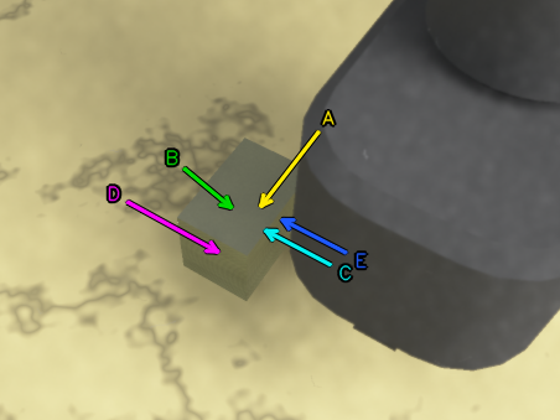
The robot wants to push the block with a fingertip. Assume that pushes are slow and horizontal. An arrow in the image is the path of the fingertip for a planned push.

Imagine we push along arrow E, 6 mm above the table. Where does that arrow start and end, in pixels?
From (345, 252) to (282, 219)

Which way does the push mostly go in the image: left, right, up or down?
left

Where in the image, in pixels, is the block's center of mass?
(245, 219)

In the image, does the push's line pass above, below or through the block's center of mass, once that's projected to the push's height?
Above it

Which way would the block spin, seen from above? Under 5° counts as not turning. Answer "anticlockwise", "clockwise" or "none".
anticlockwise
